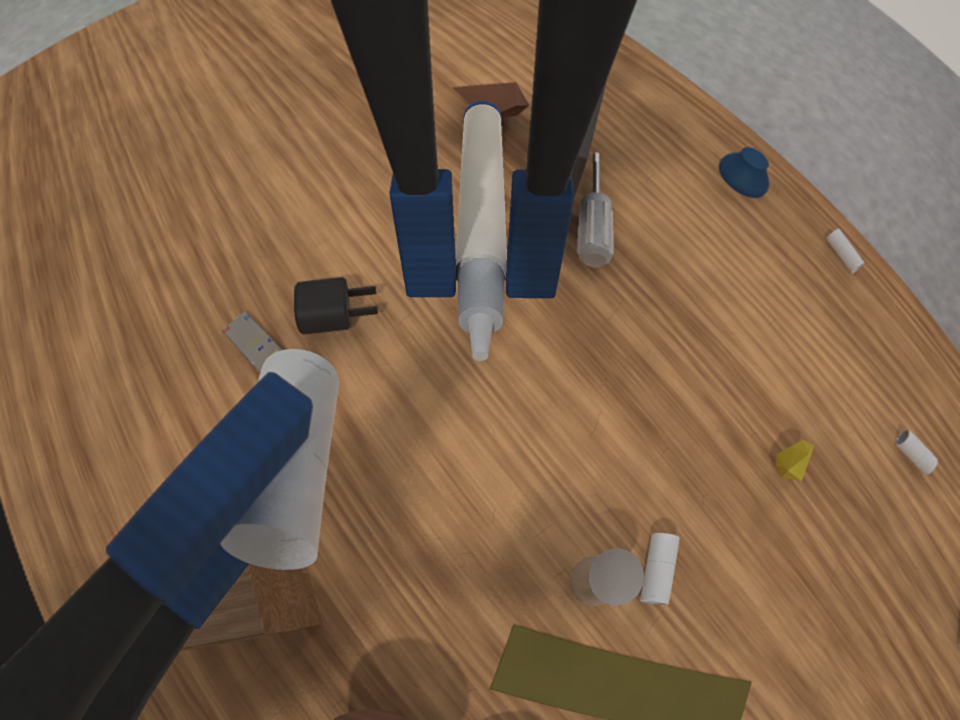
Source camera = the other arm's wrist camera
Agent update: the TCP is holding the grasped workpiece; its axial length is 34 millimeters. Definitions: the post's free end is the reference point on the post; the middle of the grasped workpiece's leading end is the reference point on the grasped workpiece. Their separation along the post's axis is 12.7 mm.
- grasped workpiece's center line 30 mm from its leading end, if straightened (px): [267, 537]
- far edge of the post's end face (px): [478, 360]
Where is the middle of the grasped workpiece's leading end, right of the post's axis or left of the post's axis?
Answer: left
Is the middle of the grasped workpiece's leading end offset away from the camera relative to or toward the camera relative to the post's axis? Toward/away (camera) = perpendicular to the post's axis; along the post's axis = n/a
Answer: toward
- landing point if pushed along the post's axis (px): [313, 323]
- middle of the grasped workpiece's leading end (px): [300, 377]
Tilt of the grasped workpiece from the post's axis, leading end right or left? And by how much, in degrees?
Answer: left, 3°
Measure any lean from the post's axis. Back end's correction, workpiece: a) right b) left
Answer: b
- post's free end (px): [480, 356]
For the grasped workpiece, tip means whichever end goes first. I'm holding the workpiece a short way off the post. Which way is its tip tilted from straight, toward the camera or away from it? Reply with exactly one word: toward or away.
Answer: away
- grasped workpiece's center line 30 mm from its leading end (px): [271, 524]
